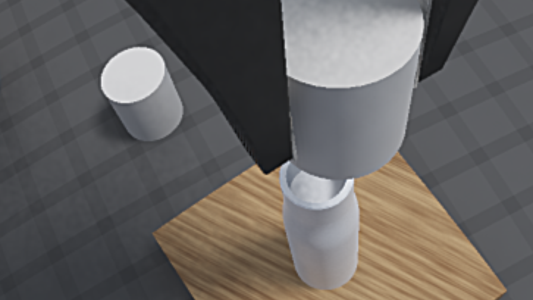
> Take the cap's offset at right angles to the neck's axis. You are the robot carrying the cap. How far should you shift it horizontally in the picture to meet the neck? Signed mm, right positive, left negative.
-5.3 mm
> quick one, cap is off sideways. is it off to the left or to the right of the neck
to the right
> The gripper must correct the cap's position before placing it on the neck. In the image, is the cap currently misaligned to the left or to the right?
To the right
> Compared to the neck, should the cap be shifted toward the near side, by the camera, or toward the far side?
Toward the far side, 8.1 mm.
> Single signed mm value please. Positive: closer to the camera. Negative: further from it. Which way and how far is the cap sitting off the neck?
8.1
